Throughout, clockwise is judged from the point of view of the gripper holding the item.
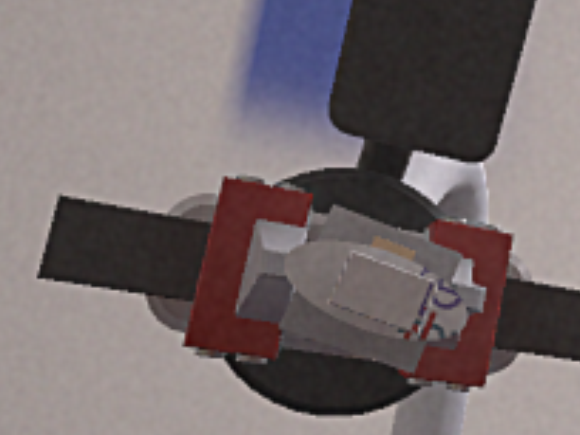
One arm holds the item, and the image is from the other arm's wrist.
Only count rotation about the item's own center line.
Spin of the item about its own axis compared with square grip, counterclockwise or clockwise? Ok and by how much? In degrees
Counterclockwise, 11 degrees
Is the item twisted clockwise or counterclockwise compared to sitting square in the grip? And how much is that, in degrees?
Counterclockwise, 11 degrees
